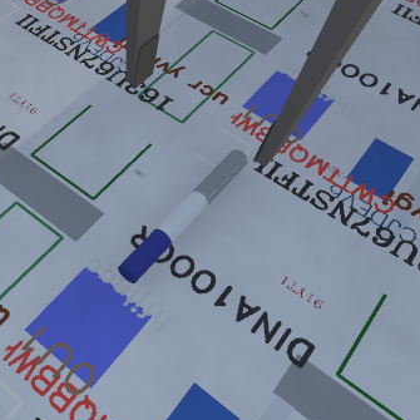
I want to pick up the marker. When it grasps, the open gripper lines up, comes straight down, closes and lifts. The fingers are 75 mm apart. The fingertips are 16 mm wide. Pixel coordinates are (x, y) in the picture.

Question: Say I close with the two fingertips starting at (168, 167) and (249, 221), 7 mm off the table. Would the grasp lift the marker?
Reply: Yes.
